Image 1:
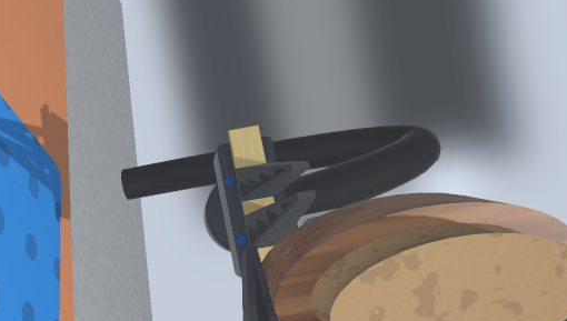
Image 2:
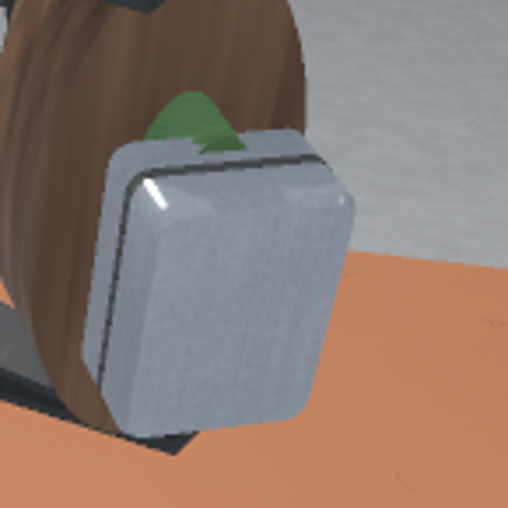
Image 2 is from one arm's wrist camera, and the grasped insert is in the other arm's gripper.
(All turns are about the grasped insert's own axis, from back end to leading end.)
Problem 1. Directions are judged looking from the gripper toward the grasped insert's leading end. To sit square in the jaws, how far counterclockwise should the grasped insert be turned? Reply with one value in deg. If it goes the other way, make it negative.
-12
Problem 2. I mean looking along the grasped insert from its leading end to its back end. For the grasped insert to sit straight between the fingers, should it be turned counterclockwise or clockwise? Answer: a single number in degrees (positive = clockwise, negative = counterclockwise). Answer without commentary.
-12
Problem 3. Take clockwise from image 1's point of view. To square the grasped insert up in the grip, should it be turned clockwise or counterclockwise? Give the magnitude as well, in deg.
Clockwise, 12 degrees
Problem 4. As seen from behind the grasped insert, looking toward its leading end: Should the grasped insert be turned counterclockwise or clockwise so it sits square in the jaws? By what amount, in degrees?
Clockwise, 12 degrees
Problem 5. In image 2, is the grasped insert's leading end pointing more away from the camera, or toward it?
Toward
